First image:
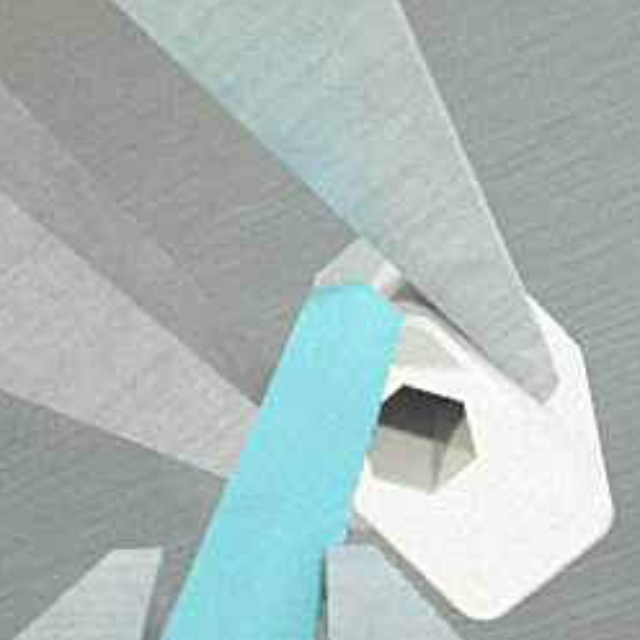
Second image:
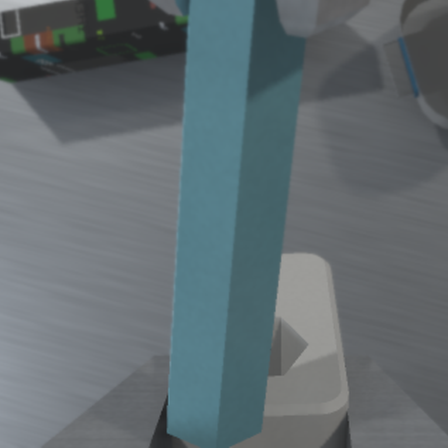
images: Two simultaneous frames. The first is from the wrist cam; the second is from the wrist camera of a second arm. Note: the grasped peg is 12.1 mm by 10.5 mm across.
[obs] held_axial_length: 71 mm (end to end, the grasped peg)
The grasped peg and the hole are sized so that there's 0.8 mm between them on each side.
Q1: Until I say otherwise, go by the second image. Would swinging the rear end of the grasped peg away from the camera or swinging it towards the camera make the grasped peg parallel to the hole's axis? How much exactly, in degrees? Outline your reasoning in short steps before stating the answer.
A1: If it were straight, the grasped peg would be seen about 48° from end-on
It's seen about 46° from end-on
Its rear end leans 48 - 46 = 2° towards the camera, so its leading end points away from the camera
So: Away, 2°
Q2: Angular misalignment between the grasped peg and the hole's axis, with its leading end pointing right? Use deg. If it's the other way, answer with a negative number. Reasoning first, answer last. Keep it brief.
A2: Leading end at x=213, y=412
30 mm back along its center line: x=232, y=184
If it were straight, that would be at x=205, y=178
The difference has a component of 27.7 px right
At about 9.95 px/mm, that's 27.7 / 9.95 = 2.8 mm
Its rear end leans asin(2.8 / 30) = 5° that way, so its leading end points left
So: -5
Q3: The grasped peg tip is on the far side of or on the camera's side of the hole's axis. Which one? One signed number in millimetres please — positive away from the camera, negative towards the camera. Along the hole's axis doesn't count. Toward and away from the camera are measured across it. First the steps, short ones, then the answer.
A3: The second image: leading end at x=213, y=412, hole at x=255, y=345
The first image: leading end at x=351, y=327, hole at x=417, y=440
Let g be the gap along the axis, d the offset away from the second image's camera, and s the offset to the right in the second image
s ≈ -5.3 mm
In the second image it looks -7.2 mm out along the axis: 0.79 g + 0.61 d + 0.02 s = -7.2
In the first image it looks -7.6 mm across the axis (right is positive): 0.73 d - 0.68 s = -7.6
Solving: g = 2.9 mm, d = -15.3 mm
So: -15.3
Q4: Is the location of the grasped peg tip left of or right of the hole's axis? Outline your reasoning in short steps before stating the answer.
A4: Leading end at x=213, y=412, hole at x=255, y=345
Gap along the axis ≈ 2.9 mm
Pushed straight in, it lands at x=214, y=432
Its miss has a component of 43.2 px left
Scale that way ≈ 8.09 px/mm
Offset = 43.2 / 8.09 = 5.3 mm
So: Left
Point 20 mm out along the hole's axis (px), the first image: x=414, y=532
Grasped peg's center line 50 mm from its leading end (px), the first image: x=256, y=598
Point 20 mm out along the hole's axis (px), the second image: x=254, y=212
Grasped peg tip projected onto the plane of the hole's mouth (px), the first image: x=353, y=317
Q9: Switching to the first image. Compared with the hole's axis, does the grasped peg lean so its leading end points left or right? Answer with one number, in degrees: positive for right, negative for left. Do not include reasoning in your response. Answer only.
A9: 5
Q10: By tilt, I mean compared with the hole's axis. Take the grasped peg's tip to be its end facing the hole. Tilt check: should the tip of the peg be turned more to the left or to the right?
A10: left
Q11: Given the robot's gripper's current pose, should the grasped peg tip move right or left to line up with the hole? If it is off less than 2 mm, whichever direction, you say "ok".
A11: Right
